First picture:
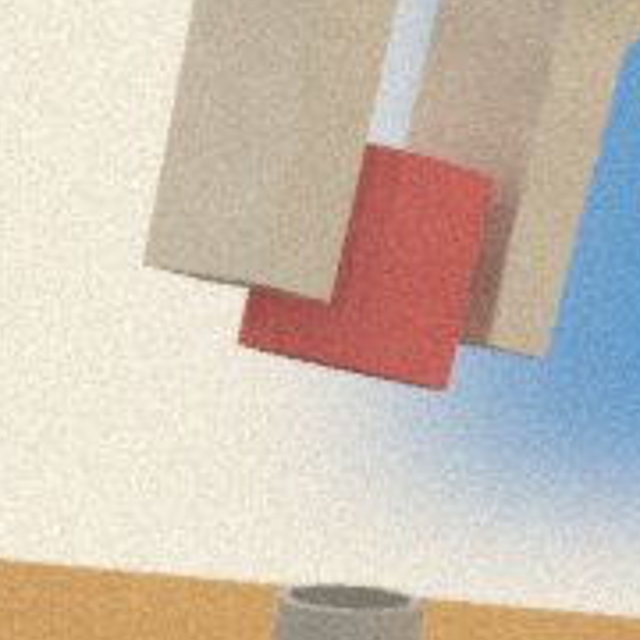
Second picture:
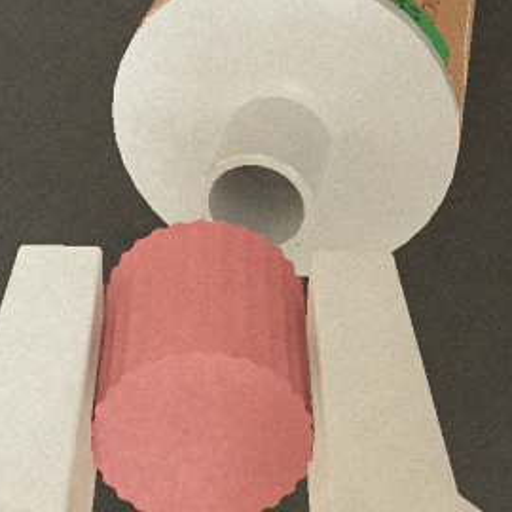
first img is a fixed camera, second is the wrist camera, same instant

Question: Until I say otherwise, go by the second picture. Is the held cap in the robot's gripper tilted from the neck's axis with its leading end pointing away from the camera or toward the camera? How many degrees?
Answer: away, 3.2 degrees
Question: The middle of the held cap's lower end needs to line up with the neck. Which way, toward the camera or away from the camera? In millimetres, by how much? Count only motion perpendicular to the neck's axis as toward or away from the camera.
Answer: away, 2.0 mm
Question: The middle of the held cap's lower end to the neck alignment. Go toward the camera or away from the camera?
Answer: away
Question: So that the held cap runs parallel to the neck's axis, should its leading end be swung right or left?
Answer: right
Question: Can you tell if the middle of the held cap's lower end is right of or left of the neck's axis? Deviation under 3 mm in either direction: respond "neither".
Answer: neither
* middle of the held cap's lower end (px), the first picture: x=341, y=367
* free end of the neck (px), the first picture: x=349, y=597
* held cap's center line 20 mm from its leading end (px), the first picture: x=381, y=195
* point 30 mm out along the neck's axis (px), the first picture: x=370, y=332
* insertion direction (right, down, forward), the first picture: [-0.08, 1.00, 0.05]
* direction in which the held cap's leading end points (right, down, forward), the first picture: [-0.21, 0.97, -0.10]
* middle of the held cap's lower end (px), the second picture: x=205, y=302
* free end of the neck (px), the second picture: x=256, y=207
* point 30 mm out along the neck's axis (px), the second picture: x=211, y=341
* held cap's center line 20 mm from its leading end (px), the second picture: x=202, y=413
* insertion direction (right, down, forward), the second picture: [0.21, -0.45, 0.87]
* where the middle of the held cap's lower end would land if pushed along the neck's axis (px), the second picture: x=244, y=190
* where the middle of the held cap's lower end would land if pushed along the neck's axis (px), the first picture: x=324, y=594
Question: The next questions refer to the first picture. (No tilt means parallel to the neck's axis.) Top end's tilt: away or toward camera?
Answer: away
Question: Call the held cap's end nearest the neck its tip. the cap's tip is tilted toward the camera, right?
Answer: yes
